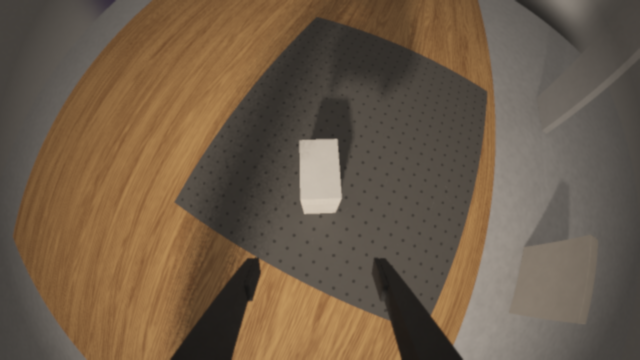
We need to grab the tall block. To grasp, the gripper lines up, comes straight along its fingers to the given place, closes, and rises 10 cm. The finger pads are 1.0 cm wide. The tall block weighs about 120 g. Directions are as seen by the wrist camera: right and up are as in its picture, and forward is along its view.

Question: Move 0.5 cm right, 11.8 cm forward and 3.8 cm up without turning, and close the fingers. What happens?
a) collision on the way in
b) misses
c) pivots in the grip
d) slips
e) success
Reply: e

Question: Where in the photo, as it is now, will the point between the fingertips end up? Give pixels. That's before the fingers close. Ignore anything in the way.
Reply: (323, 182)

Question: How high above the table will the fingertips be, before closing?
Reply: 4.9 cm

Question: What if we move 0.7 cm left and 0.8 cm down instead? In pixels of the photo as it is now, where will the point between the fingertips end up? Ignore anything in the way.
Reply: (302, 281)

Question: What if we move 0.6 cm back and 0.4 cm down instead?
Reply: (316, 279)
